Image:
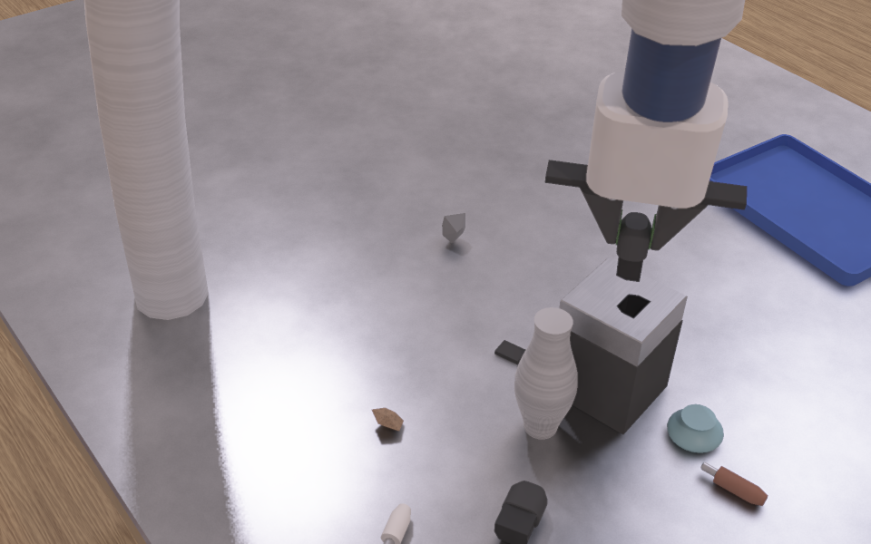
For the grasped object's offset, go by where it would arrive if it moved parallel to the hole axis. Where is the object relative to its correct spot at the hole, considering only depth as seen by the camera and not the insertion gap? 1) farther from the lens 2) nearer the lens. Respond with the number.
2
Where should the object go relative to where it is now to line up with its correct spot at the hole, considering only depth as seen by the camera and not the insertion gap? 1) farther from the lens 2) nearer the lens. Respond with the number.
1
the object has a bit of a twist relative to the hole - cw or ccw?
ccw
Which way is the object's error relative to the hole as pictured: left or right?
Left
